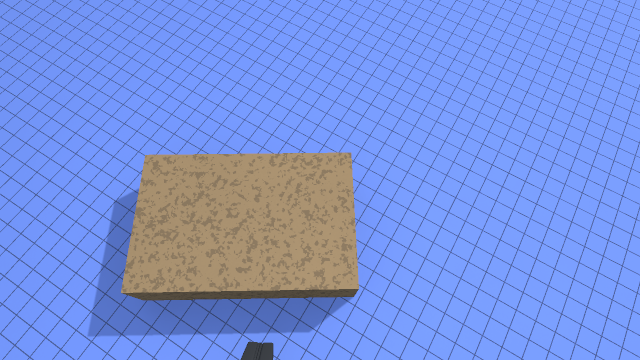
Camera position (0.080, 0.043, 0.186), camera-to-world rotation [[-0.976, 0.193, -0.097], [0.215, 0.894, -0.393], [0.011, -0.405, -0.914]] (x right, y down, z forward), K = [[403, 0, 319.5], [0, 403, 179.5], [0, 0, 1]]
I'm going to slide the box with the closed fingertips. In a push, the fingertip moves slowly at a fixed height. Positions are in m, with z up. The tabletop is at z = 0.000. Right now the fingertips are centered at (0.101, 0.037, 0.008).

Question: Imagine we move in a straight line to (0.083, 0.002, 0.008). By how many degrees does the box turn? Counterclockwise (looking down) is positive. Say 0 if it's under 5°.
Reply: 15
